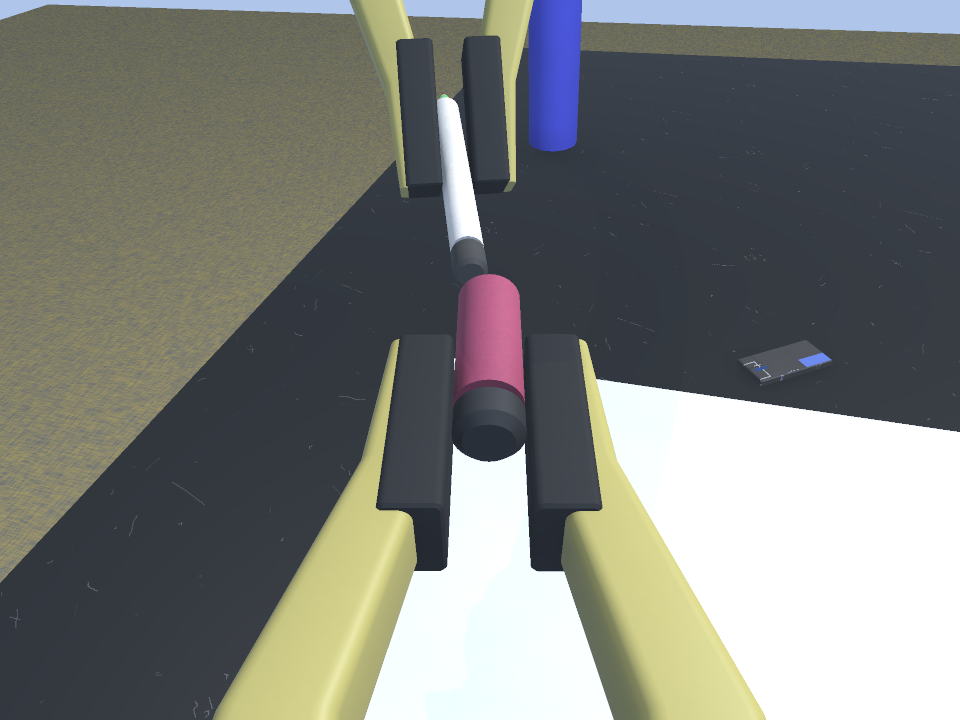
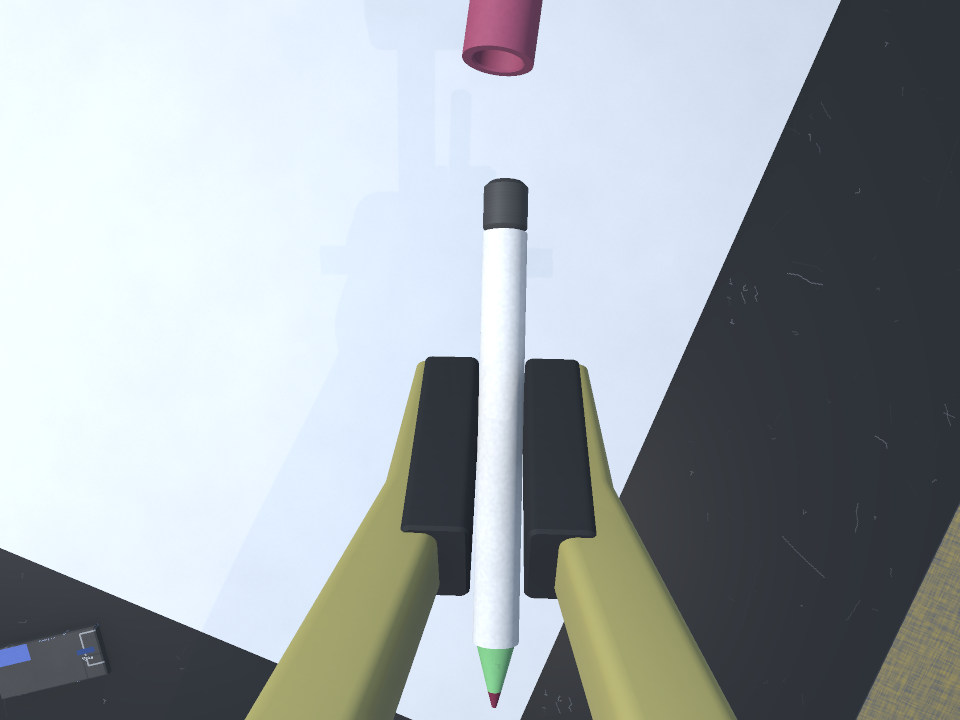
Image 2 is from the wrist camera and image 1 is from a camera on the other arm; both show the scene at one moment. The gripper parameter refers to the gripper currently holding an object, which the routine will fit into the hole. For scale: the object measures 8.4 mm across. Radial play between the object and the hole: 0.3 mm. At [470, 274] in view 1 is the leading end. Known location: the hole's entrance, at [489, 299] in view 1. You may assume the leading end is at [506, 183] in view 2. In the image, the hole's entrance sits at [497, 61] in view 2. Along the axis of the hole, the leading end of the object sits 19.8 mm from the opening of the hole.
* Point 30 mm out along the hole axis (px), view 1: [489, 225]
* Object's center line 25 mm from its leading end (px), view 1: [461, 215]
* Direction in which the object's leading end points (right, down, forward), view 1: [0.10, 0.70, -0.71]
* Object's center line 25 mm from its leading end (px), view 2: [503, 314]
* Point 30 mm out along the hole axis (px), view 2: [474, 226]
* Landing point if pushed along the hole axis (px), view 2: [520, 79]
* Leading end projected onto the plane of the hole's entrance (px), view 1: [469, 326]
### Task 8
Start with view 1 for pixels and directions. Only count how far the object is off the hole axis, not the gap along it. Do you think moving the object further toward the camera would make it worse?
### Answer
No
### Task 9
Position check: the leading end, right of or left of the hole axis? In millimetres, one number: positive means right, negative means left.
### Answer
-4.2
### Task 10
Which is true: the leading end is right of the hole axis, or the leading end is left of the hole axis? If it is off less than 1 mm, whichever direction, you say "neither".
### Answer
Left
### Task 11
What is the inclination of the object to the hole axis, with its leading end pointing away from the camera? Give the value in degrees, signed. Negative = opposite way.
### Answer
3
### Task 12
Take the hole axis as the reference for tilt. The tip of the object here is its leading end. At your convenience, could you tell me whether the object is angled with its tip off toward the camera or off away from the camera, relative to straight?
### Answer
Away
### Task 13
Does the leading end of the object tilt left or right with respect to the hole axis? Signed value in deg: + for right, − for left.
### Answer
7
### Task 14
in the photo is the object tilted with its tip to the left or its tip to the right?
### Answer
right
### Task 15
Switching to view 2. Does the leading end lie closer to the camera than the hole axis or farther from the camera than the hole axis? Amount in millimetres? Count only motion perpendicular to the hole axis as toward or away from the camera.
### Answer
7.1 mm farther
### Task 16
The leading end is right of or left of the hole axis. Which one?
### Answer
Right
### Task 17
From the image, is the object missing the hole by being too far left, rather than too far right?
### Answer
No
